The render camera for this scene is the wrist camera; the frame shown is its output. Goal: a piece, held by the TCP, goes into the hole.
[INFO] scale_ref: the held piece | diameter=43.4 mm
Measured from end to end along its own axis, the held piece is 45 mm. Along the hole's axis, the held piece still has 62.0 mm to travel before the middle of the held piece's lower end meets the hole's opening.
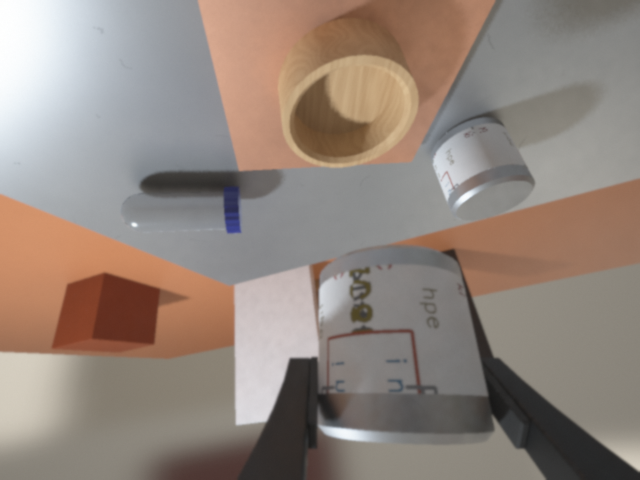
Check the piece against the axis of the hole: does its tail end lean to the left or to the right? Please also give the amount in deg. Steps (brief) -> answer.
Leading end at (386, 272)
30 mm back along its center line: (395, 372)
If it were straight, that would be at (410, 371)
The difference has a component of 14.7 px to the left
At about 3.62 px/mm, that's 14.7 / 3.62 = 4.1 mm
Its tail end leans asin(4.1 / 30) = 8° that way, so its leading end points to the right
So: 8 deg left
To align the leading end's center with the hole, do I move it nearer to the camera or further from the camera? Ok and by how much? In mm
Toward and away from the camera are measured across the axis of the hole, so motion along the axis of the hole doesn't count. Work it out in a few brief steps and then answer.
Leading end at (386, 272), hole at (349, 122)
Gap along the axis ≈ 62.0 mm
Pushed straight in, it lands at (352, 132)
Its miss has a component of 10.4 px further from the camera
Scale that way ≈ 1.82 px/mm
Offset = 10.4 / 1.82 = 5.7 mm
So: 5.7 mm nearer
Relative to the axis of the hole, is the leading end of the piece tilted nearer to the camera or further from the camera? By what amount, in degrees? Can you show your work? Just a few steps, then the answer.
If it were straight, the piece would be seen about 72° from end-on
It's seen about 68° from end-on
Its tail end leans 72 - 68 = 4° nearer to the camera, so its leading end points further from the camera
So: 4 deg further
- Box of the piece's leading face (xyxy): [326, 244, 451, 291]
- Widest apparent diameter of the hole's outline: 115 px
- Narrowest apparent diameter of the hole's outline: 86 px
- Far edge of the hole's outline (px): (358, 157)
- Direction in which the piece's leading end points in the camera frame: [0.02, -0.88, 0.47]
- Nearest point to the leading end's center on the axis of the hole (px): (385, 266)
